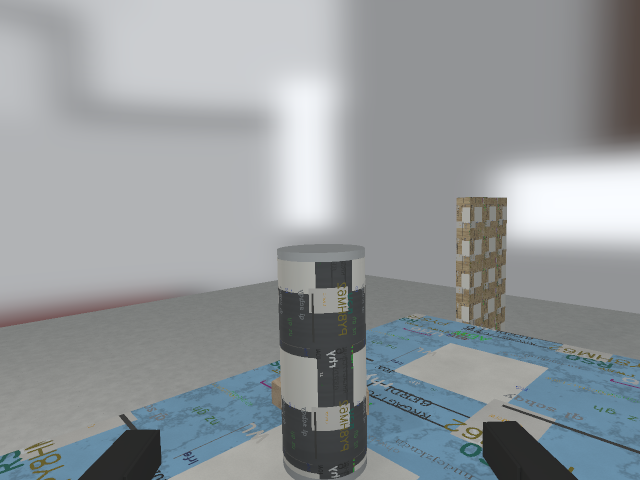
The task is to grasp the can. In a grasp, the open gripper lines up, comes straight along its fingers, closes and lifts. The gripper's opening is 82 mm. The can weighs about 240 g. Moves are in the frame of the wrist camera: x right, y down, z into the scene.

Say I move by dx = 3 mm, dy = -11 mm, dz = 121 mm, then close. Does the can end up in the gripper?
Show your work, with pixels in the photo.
Open fingertips: [253, 314] and [399, 311]
Their height above the table: 100 mm
Way in: clear.
The fingers overlap it by 5 mm from their tips.
They meet a corner or a slope.
That's too steep for friction to hold.
Answer: No
